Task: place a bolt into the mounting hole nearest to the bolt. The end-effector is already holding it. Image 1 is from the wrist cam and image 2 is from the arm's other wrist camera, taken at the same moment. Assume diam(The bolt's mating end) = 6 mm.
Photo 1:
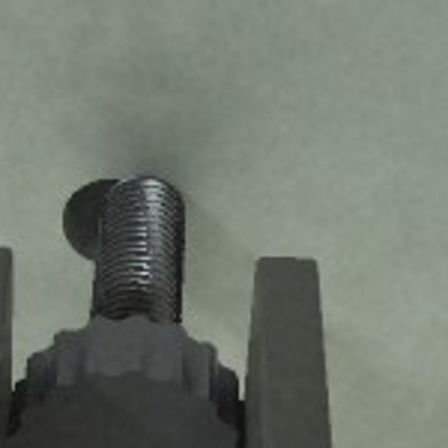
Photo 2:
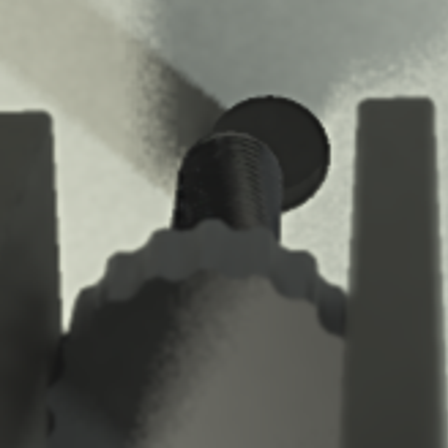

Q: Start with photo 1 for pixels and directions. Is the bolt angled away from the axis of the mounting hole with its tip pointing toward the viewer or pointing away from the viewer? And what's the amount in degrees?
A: 0°
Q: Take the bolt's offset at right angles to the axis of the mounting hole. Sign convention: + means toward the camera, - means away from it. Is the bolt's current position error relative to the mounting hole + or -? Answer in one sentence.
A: The error is +.
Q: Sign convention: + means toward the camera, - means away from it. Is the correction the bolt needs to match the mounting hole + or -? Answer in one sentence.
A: The correction is -.
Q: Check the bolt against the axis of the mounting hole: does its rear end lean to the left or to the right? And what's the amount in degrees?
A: 0°
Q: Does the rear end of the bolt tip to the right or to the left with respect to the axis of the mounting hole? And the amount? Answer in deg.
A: 0°
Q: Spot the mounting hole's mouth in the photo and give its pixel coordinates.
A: (112, 222)
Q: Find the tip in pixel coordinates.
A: (143, 210)
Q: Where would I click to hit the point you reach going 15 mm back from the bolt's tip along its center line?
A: (134, 327)
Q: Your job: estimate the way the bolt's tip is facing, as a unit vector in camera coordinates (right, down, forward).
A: [0.08, -0.61, 0.79]
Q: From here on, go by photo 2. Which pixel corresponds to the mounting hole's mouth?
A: (268, 155)
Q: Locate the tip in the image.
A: (230, 179)
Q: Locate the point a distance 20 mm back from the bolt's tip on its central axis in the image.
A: (215, 324)
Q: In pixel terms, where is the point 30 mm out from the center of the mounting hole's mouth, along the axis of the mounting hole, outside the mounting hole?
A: (256, 381)
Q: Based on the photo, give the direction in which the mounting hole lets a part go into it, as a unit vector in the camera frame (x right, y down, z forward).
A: [-0.06, -0.14, 0.99]
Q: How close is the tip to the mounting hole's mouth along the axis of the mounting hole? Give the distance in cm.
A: 0.0 cm
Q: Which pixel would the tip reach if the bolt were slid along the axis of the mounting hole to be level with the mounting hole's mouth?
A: (230, 178)
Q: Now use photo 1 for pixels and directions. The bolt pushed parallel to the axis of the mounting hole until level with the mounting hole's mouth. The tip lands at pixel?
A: (143, 208)
